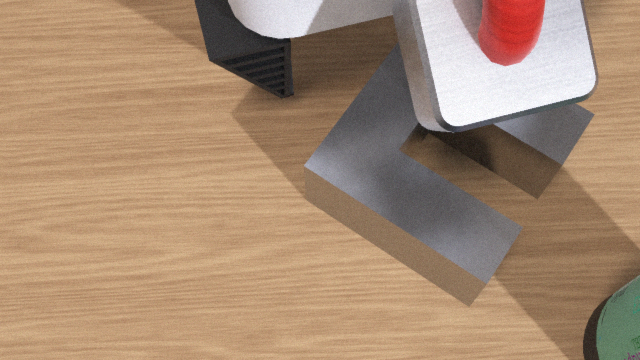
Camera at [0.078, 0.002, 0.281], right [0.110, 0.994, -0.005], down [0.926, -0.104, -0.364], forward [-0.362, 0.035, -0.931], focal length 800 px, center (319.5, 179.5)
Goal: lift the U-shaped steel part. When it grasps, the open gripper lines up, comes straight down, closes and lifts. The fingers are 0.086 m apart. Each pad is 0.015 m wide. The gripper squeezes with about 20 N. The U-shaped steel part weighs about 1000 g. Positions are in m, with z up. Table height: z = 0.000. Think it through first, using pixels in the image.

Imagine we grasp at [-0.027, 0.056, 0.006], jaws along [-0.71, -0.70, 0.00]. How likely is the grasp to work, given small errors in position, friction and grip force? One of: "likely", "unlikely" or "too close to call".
Open fingertips: [348, 107] and [536, 243]
Their height above the table: 0.006 m
Way in: clear.
The fingers overlap it by 0.027 m from their tips.
Width at the pads: 0.071 m
Once gripped, the pads press on it about 10° from head-on.
Weight: about 1000 g
Center of mass: [435, 153], 0.020 m horizontally from the middle of where it's gripped
The pads can hold that.
Answer: likely
